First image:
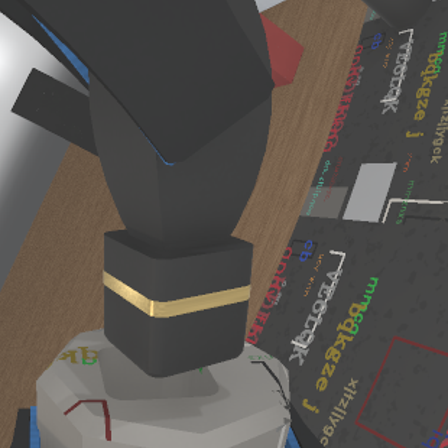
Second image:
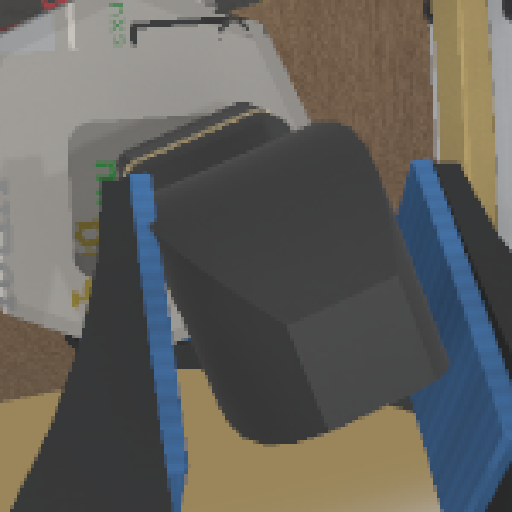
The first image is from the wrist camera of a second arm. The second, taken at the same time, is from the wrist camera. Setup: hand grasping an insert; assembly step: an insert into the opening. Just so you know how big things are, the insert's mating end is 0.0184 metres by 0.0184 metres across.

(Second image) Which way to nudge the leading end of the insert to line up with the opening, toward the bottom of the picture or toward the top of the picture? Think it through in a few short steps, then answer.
Tip at [209, 194], opening at [150, 197]
Gap along the axis ≈ 7.9 mm
Pushed straight in, it lands at [199, 185]
Its miss has a component of 10.7 px toward the top of the picture
Scale that way ≈ 7.77 px/mm
Offset = 10.7 / 7.77 = 1.4 mm
Final answer: Down

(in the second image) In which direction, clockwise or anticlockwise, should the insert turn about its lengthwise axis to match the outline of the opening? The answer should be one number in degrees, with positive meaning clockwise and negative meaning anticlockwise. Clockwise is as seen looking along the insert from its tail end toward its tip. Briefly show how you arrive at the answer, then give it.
Across its tip, its midline runs from [142, 222] to [275, 165]
Matched to the opening, that would run from [137, 199] to [279, 188]
So it's rolled about 19° anticlockwise
Final answer: 19

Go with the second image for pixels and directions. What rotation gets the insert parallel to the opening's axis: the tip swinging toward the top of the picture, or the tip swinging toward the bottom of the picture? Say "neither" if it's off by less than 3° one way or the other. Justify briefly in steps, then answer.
Tip at [209, 194]
50 mm back along its center line: [304, 294]
If it were straight, that would be at [305, 278]
The difference has a component of 16.3 px toward the bottom of the picture
At about 11.81 px/mm, that's 16.3 / 11.81 = 1.4 mm
Its tail end leans asin(1.4 / 50) = 2° that way, so its tip points toward the top of the picture
Final answer: neither

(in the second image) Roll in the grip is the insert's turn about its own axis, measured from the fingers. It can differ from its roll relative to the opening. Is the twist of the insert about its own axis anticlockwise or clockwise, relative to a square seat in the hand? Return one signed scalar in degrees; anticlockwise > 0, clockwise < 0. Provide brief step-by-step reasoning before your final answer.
Across its tip, its midline runs from [142, 222] to [275, 165]
Square in the fingers, that would run from [137, 196] to [279, 190]
So it's rolled about 21° anticlockwise
Final answer: 21
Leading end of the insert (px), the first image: [172, 345]
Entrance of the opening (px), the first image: [155, 370]
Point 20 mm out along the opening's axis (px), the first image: [162, 265]
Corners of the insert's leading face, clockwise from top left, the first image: [103, 336], [186, 318], [244, 355], [153, 380]
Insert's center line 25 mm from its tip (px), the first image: [177, 196]
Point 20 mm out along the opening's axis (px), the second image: [170, 222]
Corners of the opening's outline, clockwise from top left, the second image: [66, 123], [225, 112], [232, 268], [74, 280]
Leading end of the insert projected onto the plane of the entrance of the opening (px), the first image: [168, 386]
